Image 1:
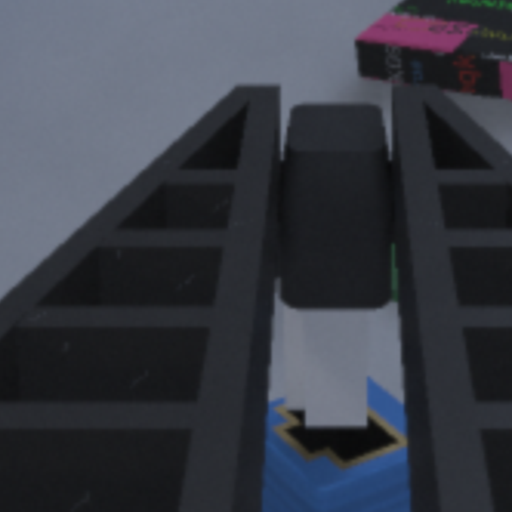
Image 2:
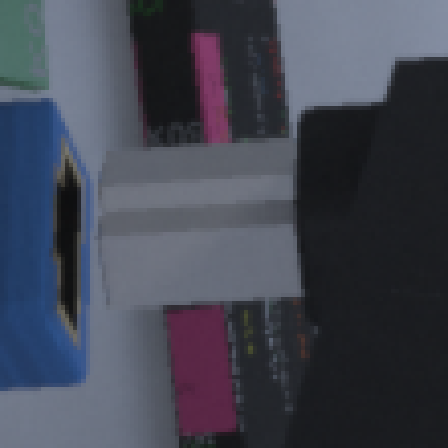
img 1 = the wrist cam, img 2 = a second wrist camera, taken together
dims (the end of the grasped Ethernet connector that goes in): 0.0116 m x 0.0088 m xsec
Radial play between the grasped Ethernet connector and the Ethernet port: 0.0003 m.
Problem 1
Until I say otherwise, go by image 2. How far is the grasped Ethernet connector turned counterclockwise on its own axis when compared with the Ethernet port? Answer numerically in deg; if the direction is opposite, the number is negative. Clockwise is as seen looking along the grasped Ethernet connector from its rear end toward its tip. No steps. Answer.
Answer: -33
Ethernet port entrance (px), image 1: x=341, y=425
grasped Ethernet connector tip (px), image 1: x=336, y=398
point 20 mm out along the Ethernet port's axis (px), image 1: x=341, y=262
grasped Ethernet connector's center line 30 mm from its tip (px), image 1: x=336, y=146
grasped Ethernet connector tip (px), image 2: x=109, y=228
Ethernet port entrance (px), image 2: x=70, y=242
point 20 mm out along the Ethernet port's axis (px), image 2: x=328, y=224
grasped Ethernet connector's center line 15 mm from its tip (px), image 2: x=303, y=215
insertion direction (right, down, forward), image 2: [-1.00, 0.08, 0.03]
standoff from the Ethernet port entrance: 3.1 mm
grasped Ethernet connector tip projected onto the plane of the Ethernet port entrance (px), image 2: x=70, y=231
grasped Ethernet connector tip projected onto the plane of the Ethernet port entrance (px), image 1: x=336, y=422
